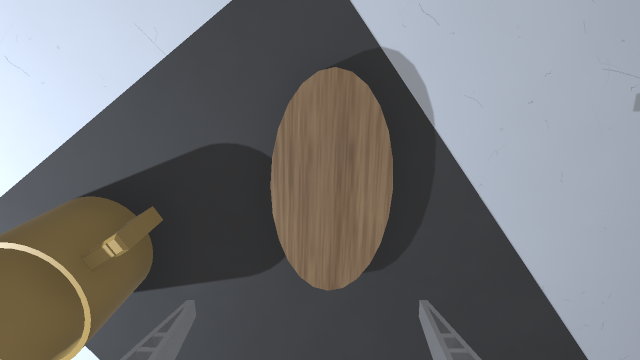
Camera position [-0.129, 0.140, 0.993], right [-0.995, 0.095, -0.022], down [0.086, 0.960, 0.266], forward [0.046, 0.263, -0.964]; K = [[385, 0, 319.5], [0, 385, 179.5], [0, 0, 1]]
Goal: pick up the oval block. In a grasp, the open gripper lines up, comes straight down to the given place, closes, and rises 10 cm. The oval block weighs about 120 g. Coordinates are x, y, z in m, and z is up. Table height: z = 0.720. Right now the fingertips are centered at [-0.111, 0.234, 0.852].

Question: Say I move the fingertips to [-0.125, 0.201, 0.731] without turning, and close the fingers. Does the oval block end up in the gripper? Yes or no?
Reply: Yes

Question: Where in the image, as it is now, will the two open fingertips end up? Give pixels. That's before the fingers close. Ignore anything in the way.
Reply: [263, 164] and [398, 163]
